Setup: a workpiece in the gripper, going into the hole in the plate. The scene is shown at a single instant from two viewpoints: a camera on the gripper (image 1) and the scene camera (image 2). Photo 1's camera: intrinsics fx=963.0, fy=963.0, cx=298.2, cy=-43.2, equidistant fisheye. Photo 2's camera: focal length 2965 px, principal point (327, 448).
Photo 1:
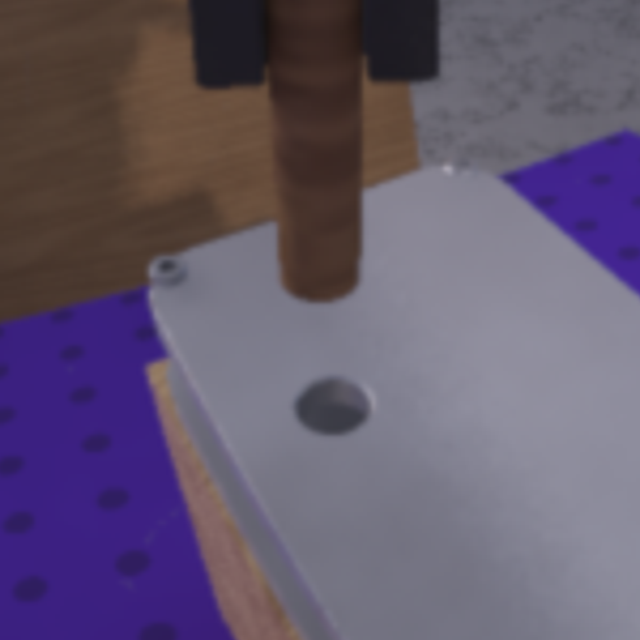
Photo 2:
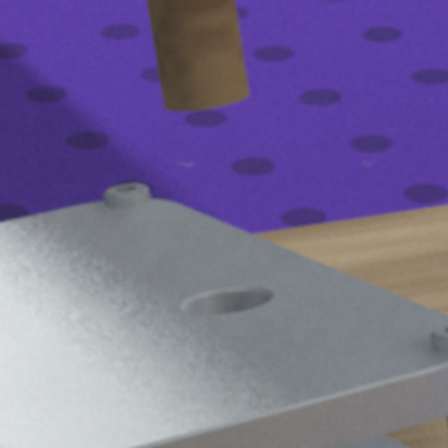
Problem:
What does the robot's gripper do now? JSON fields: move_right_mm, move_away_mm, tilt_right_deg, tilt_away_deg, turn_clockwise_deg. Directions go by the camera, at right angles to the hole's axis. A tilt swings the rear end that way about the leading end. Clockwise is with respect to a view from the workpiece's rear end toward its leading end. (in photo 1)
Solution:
{"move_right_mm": 0.8, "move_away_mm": -0.8, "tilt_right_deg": -2, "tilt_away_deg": 1, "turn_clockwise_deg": 0}
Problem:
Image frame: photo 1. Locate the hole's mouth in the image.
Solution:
(333, 405)
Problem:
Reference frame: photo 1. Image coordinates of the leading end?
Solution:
(320, 274)
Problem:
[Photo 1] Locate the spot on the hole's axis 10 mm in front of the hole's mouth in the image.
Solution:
(331, 361)
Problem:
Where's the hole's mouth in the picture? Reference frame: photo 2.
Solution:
(227, 300)
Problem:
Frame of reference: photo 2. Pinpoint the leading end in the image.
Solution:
(207, 100)
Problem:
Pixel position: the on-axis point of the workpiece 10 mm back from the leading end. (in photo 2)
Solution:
(194, 24)
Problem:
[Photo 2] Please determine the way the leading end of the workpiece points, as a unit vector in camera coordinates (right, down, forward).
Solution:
[0.15, 0.94, 0.31]
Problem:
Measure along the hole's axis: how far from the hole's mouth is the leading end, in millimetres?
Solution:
27 mm
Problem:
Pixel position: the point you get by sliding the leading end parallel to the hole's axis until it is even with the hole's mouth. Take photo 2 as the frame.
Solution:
(233, 301)
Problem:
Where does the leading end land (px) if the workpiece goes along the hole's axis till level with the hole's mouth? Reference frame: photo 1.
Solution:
(328, 401)
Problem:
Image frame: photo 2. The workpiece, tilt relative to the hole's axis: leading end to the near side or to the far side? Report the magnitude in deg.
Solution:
1° to the near side
